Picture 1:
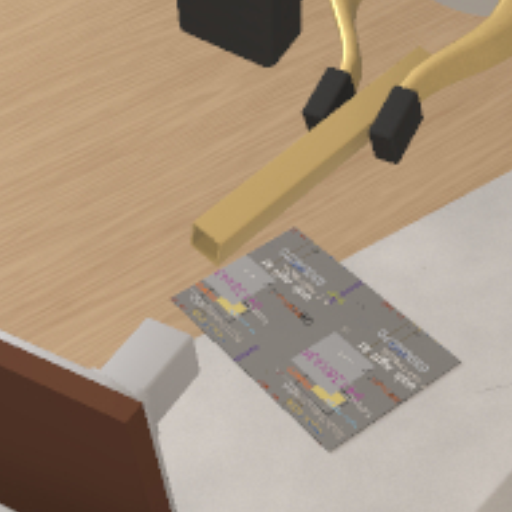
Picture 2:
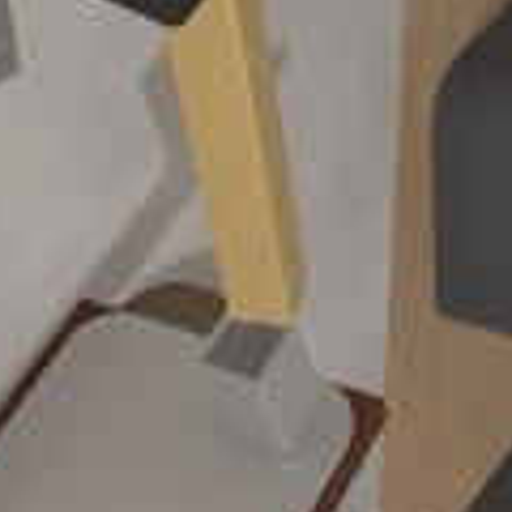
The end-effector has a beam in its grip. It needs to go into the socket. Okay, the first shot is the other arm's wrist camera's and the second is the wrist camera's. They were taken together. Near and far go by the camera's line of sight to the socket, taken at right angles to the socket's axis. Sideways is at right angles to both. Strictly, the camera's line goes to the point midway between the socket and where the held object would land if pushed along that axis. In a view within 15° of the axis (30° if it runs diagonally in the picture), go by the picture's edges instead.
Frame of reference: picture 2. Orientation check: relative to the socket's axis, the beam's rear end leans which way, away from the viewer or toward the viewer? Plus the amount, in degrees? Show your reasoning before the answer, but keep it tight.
Tip at [269, 299]
30 mm back along its center line: [236, 134]
If it were straight, that would be at [215, 159]
The difference has a component of 17.1 px away from the viewer
At about 5.0 px/mm, that's 17.1 / 5.0 = 3.4 mm
Its rear end leans asin(3.4 / 30) = 7° that way, so its tip points toward the viewer
Answer: away, 7 degrees
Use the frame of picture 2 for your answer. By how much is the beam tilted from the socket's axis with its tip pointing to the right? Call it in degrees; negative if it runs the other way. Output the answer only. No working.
-8
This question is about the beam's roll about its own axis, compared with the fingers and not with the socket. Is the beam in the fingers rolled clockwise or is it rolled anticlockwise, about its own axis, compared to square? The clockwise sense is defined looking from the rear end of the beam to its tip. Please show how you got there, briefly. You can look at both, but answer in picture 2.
Across its tip, its midline runs from [237, 297] to [301, 302]
Square in the fingers, that would run from [241, 291] to [297, 308]
So it's rolled about 16° anticlockwise
Answer: anticlockwise
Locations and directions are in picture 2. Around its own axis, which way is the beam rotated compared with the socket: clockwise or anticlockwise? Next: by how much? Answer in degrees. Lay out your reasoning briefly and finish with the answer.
Across its tip, its midline runs from [237, 297] to [301, 302]
Matched to the socket, that would run from [241, 291] to [297, 308]
So it's rolled about 16° anticlockwise
Answer: anticlockwise, 16 degrees
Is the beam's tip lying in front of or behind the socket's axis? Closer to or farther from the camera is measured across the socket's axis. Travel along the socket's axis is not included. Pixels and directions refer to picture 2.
in front
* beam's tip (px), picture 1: [205, 244]
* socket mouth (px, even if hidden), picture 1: [173, 345]
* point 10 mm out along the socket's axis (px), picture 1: [195, 320]
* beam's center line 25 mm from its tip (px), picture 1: [269, 193]
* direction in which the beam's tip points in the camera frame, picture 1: [-0.65, 0.60, -0.46]
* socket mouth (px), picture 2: [244, 346]
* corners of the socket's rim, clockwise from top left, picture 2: [233, 312], [288, 330], [256, 381], [201, 361]
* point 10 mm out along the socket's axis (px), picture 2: [229, 311]
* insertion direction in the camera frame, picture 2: [0.28, 0.60, 0.75]
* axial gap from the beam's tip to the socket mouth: 23.4 mm
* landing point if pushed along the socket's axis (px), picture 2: [302, 386]
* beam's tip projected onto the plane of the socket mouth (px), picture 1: [152, 302]
